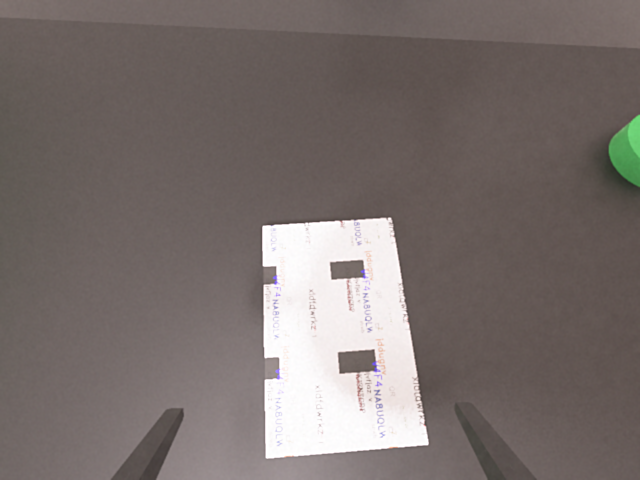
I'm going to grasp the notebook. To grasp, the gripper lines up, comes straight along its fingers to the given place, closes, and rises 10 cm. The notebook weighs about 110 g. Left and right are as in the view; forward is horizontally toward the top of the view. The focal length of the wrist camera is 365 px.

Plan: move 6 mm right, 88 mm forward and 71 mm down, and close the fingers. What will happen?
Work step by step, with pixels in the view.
Open fingertips: (251, 251) and (406, 248)
Their height above the table: 20 mm
Way in: clear.
Between the pads: nothing. They close 8 mm short of it.
Answer: The fingers miss it, and close on air.
